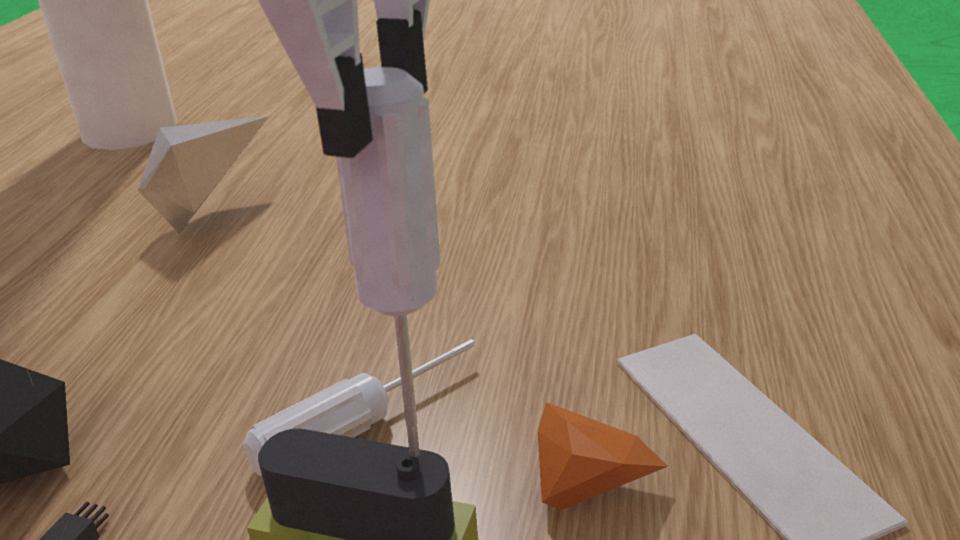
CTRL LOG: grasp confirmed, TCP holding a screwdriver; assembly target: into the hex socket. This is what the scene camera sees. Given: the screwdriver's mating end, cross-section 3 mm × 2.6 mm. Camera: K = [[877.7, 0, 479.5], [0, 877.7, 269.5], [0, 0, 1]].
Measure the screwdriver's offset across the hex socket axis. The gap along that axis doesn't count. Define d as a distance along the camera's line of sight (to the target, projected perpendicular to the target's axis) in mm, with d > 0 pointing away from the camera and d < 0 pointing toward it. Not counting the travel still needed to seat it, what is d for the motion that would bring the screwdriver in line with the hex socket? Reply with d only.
-2.8
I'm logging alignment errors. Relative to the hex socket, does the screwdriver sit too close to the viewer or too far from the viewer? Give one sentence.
It sits too far from the viewer.
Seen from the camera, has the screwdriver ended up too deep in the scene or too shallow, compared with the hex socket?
Too deep
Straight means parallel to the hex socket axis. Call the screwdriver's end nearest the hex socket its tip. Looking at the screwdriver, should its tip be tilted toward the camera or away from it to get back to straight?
away
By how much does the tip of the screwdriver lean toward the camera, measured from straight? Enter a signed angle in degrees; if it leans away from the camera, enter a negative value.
2°
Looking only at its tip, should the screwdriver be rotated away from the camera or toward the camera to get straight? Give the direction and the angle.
Away from the camera, 2°
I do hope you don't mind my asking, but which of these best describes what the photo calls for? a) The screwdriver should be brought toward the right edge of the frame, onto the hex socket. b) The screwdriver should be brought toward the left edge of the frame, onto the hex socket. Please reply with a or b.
b
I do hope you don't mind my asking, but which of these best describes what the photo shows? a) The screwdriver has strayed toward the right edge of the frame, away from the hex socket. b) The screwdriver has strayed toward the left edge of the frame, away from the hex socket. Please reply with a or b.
a
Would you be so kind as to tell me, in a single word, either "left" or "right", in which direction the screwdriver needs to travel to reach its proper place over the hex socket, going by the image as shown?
left
